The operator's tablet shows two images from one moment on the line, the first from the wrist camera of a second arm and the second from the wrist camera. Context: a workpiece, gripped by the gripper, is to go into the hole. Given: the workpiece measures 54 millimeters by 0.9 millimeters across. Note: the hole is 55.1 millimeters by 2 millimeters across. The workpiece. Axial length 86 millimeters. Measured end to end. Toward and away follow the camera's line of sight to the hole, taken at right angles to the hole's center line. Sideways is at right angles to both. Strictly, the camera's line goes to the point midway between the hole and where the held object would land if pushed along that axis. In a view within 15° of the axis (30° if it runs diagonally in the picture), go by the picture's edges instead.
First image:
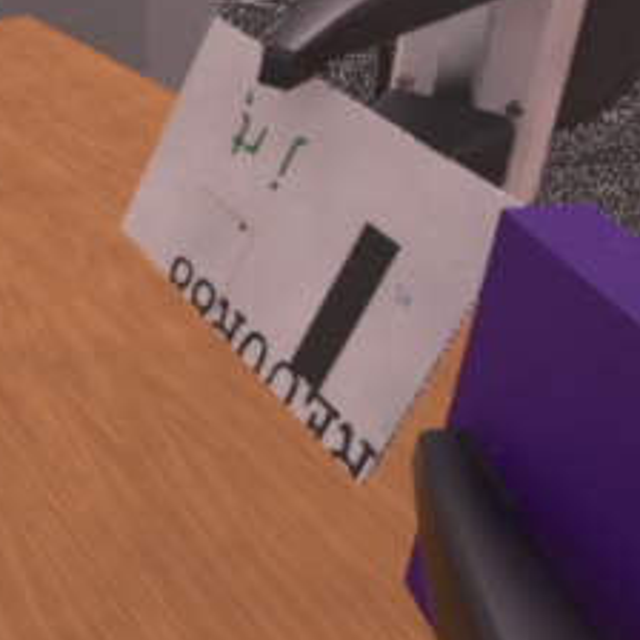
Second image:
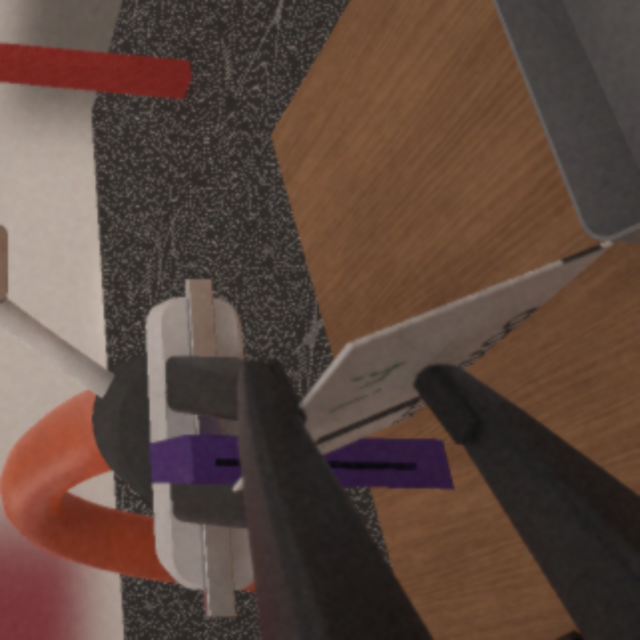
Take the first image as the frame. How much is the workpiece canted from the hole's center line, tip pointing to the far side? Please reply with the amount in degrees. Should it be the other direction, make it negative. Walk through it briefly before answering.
Tip at (441, 355)
50 mm back along its center line: (258, 202)
If it were straight, that would be at (314, 204)
The difference has a component of 41.2 px to the near side
At about 4.04 px/mm, that's 41.2 / 4.04 = 10.2 mm
Its back end leans asin(10.2 / 50) = 12° that way, so its tip points to the far side
=> 12
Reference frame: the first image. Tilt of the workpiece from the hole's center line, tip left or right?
Right
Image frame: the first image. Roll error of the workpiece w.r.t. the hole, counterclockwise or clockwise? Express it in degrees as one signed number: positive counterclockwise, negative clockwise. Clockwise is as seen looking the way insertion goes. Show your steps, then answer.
Across its tip, its midline runs from (366, 479) to (526, 218)
Matched to the hole, that would run from (407, 471) to (482, 220)
So it's rolled about 21° counterclockwise
=> 21
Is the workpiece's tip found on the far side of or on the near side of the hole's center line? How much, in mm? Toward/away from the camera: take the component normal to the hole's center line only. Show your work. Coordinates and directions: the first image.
The first image: tip at (441, 355), hole at (489, 401)
The second image: tip at (323, 452), hole at (315, 464)
Let g be the gap along the axis, d the offset away from the first image's camera, and s the offset to the right in the first image
s ≈ -1.0 mm
In the first image it looks 9.3 mm out along the axis: 0.78 g - 0.63 d = 9.3
In the second image it looks 2.5 mm out along the axis: 0.39 g + 0.65 d - 0.65 s = 2.5
Solving: g = 9.6 mm, d = -2.9 mm
=> 2.9 mm to the near side
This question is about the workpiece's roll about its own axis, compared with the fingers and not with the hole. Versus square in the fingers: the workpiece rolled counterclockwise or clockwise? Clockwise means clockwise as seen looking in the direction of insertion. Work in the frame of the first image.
Counterclockwise
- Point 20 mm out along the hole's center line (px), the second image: (349, 462)
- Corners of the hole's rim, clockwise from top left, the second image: (216, 458), (414, 462), (416, 470), (217, 466)
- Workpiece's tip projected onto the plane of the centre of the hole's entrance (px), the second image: (308, 453)
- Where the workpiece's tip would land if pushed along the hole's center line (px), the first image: (474, 395)
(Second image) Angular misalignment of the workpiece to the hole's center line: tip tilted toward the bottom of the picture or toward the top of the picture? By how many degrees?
15 deg down
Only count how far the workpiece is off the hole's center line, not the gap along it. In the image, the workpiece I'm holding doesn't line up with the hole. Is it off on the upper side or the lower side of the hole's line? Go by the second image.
upper
